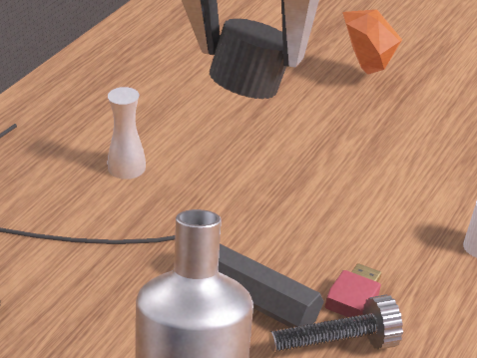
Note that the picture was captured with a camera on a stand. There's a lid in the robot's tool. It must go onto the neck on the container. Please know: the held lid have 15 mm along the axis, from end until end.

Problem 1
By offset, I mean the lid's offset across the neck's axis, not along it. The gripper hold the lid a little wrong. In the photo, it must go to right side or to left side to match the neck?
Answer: Left side

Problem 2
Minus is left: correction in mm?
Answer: -11 mm

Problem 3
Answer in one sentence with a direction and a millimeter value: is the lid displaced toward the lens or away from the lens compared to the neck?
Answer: It is displaced 6 mm away from the lens.

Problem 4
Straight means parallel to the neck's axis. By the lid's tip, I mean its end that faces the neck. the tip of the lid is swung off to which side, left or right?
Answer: left

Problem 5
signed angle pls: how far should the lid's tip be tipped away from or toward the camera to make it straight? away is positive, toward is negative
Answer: -7.6°

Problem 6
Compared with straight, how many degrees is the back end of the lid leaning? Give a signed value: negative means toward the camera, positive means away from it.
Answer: -7.6°

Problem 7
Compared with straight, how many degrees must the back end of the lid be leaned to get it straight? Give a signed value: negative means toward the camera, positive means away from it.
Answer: +7.6°
